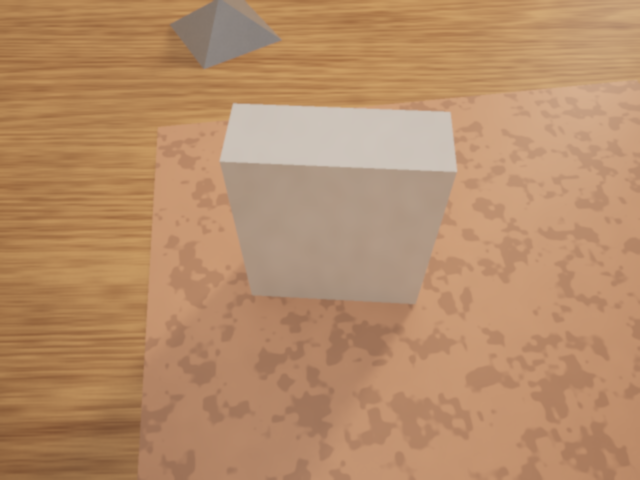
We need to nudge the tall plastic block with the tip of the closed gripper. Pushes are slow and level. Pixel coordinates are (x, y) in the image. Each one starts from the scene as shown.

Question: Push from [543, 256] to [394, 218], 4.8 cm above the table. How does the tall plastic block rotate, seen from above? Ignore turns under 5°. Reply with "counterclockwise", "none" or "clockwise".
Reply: none

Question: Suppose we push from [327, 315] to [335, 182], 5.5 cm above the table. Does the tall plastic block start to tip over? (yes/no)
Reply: yes

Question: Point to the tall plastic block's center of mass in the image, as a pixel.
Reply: [336, 217]

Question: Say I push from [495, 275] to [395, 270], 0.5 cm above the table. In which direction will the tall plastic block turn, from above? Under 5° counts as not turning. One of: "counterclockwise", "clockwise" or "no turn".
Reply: no turn

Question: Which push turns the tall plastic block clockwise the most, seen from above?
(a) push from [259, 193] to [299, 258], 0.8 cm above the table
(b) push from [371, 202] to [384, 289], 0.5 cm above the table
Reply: (b)
